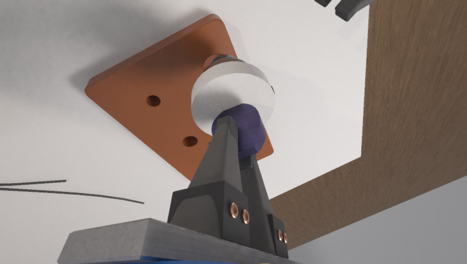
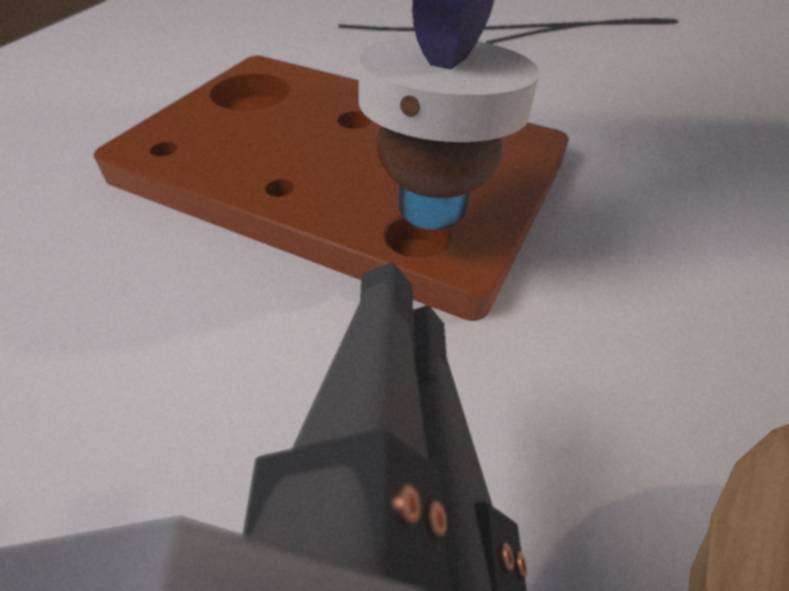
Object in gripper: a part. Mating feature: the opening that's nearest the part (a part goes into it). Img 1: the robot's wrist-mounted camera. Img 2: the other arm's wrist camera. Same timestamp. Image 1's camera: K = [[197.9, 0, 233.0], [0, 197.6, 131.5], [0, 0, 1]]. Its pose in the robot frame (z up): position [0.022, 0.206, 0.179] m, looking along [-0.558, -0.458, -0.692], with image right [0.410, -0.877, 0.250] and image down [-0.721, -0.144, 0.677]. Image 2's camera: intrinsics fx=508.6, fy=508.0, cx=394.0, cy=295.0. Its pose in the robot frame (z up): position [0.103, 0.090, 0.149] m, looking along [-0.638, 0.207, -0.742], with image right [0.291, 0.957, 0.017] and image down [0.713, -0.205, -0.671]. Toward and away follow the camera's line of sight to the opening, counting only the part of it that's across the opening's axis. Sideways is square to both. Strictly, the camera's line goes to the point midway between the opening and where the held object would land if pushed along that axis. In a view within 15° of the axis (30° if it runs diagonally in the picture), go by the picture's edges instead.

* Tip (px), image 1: (224, 68)
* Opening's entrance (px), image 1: (217, 68)
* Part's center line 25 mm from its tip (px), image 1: (228, 86)
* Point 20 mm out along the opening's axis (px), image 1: (222, 79)
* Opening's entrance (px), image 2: (417, 234)
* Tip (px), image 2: (431, 212)
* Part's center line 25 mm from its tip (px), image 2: (438, 147)
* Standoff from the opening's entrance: 18.1 mm
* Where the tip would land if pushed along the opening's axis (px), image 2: (428, 248)
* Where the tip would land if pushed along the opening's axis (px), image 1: (219, 58)

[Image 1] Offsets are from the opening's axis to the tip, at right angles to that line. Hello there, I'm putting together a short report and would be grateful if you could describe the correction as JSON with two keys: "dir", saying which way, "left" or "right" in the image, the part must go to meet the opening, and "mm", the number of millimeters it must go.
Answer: {"dir": "left", "mm": 5.7}

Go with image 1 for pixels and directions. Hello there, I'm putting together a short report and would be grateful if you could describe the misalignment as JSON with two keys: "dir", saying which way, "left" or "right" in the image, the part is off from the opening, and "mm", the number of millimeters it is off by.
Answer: {"dir": "right", "mm": 5.7}

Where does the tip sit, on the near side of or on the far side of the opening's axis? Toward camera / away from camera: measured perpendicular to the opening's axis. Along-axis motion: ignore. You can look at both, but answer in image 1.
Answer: Near side

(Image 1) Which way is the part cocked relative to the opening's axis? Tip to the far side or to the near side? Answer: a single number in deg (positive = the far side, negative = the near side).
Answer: -1

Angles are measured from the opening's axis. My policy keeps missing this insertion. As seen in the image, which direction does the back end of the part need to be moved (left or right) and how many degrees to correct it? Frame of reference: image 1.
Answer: Right, 7 degrees

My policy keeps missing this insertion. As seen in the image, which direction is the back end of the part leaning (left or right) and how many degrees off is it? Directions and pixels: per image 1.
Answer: Left, 7 degrees
